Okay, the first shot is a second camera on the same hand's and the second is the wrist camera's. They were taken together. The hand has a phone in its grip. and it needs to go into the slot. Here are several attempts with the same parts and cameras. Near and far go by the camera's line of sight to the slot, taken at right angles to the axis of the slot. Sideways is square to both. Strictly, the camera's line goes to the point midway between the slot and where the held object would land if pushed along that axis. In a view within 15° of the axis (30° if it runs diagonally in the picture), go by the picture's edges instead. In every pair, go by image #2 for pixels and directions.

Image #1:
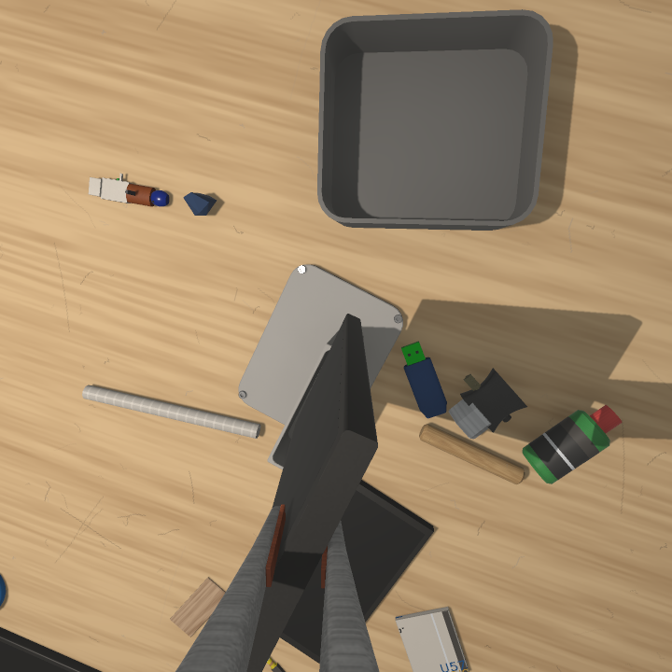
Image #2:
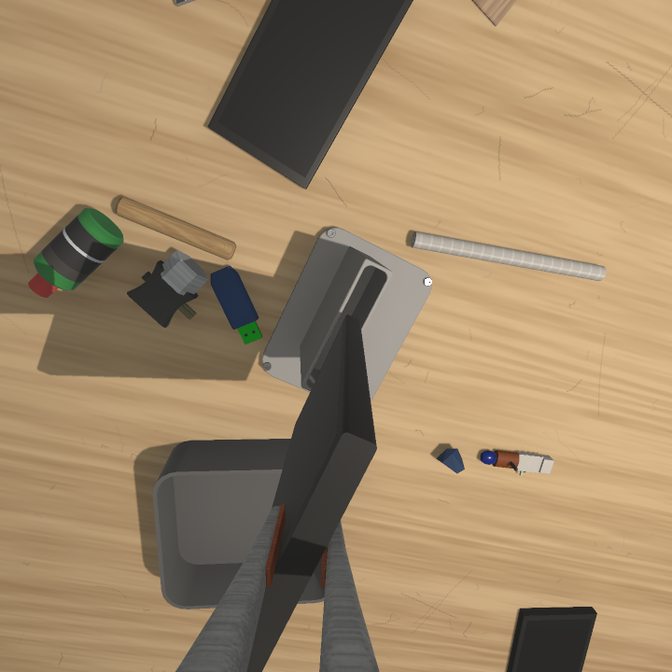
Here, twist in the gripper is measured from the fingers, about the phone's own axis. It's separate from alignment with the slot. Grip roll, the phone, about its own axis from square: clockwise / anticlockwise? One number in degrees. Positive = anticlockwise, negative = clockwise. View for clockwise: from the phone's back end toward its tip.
-24
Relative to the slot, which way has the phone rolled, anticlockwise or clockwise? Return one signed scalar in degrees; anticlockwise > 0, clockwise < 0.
2
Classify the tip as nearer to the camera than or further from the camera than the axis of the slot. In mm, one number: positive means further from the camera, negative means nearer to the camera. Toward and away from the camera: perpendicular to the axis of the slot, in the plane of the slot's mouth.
17.7
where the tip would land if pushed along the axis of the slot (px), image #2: [326, 372]

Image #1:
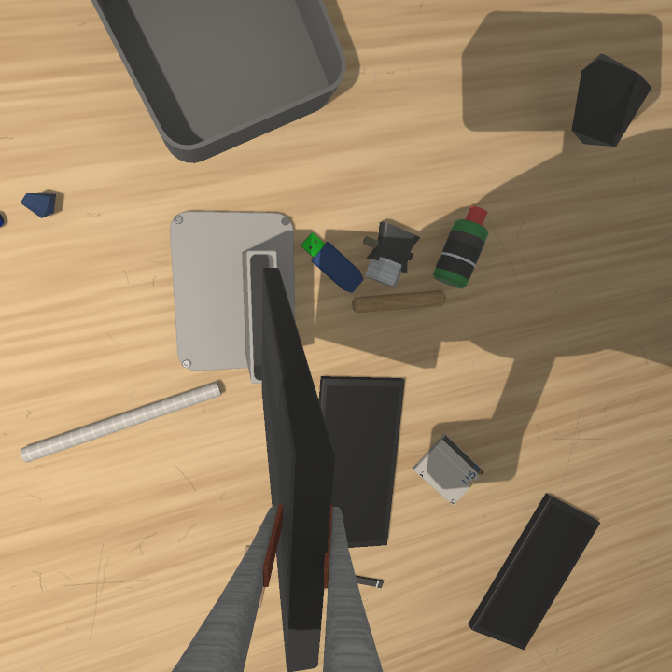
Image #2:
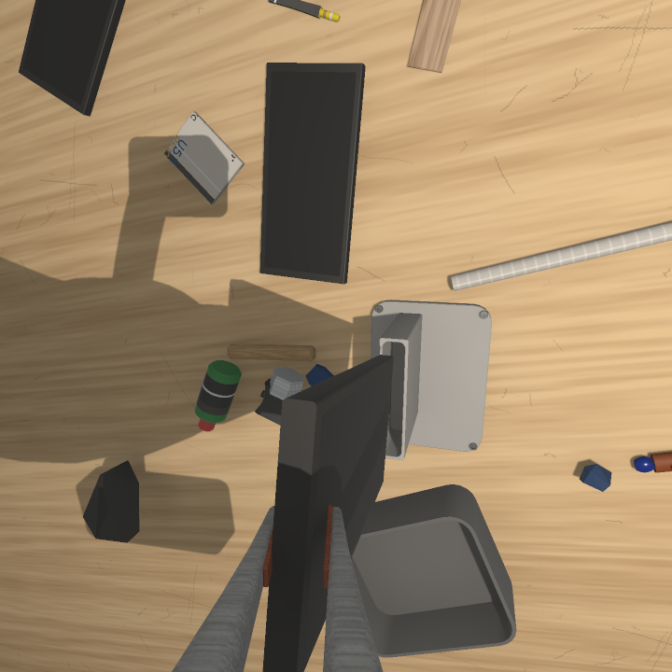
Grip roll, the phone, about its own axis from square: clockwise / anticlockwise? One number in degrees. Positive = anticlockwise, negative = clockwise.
-4
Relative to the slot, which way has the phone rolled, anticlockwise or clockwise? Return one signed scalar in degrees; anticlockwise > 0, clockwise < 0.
-1
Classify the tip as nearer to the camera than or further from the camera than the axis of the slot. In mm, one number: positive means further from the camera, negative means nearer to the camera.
-2.6
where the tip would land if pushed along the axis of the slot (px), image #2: [391, 396]

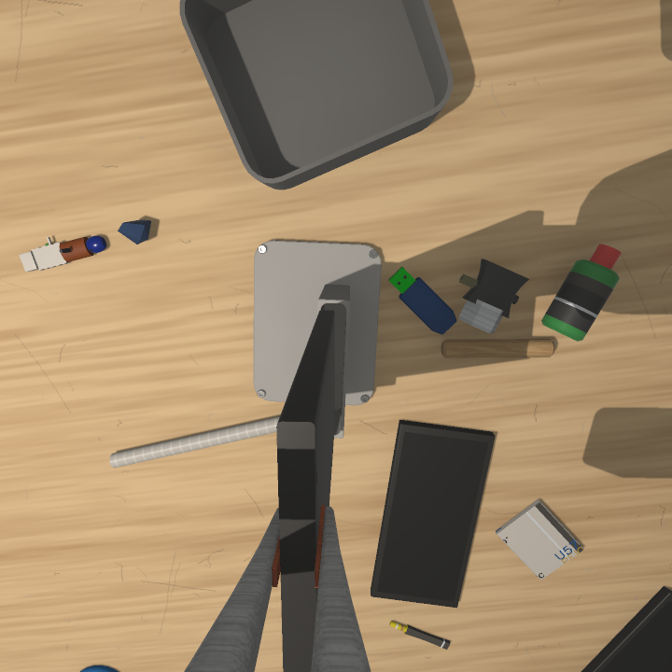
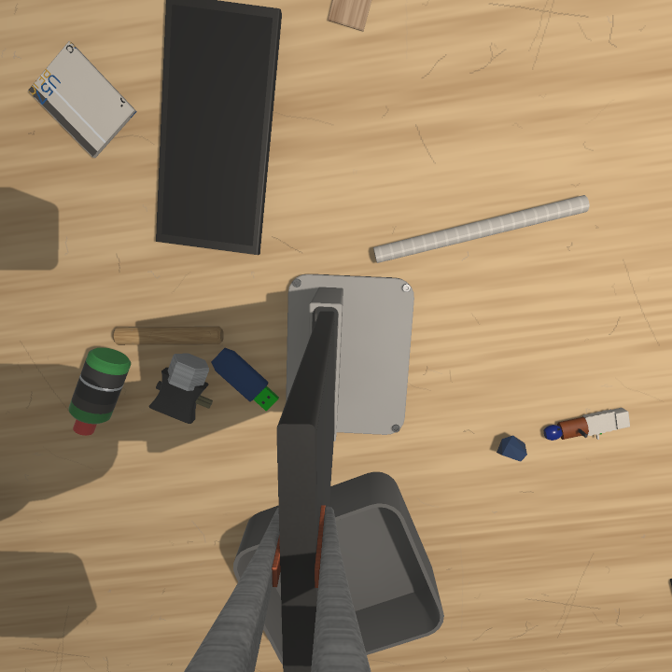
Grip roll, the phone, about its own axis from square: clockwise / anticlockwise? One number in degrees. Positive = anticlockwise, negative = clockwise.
0
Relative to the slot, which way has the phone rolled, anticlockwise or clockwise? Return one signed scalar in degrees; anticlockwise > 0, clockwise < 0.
2
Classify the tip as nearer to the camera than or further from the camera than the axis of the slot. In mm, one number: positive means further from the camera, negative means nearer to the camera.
-0.9
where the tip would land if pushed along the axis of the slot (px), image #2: [327, 373]

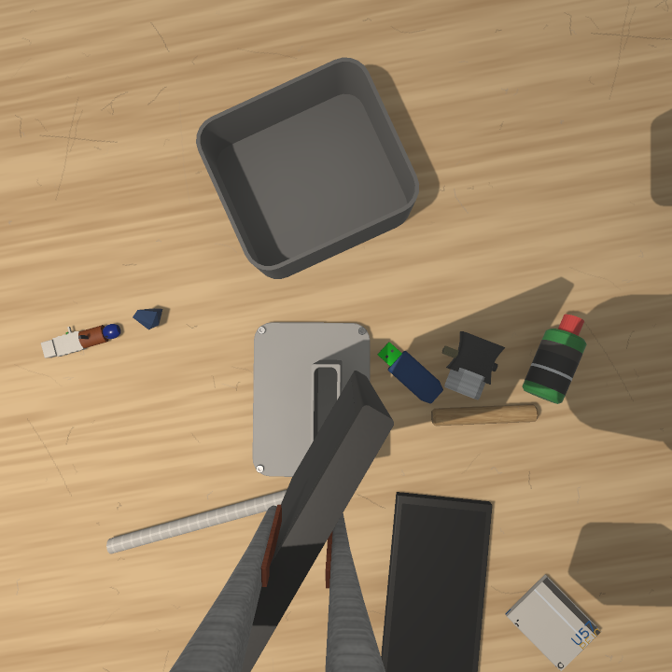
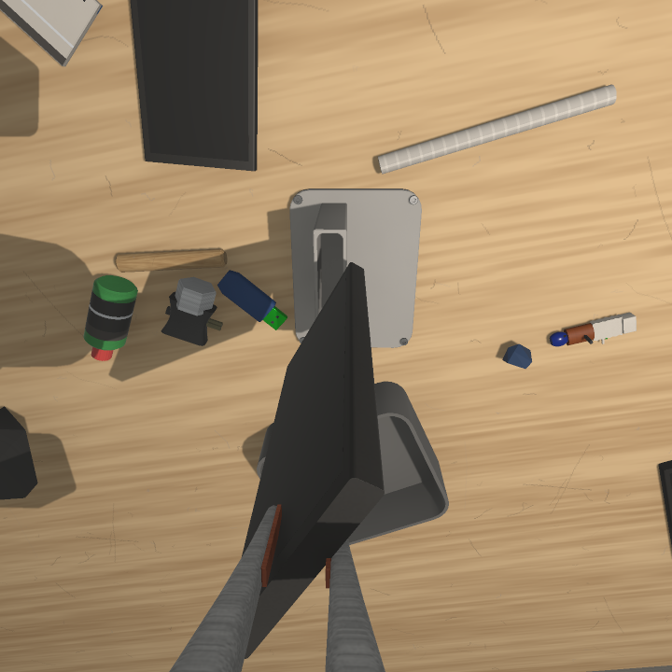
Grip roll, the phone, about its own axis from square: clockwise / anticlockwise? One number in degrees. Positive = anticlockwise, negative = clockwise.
-30
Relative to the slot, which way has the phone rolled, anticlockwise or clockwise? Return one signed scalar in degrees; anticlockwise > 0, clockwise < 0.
-30
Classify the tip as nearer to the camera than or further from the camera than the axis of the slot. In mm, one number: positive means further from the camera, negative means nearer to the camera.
4.7
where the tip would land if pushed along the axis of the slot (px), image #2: [325, 309]
